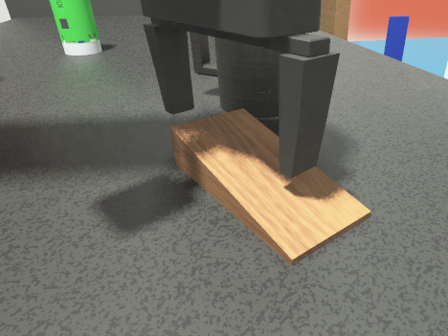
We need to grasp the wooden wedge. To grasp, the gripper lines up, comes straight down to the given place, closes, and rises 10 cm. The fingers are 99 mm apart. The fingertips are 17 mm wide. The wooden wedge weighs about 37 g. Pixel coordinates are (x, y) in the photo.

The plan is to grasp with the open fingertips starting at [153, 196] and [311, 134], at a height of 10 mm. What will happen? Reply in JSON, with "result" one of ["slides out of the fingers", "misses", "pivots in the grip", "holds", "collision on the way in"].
{"result": "holds"}
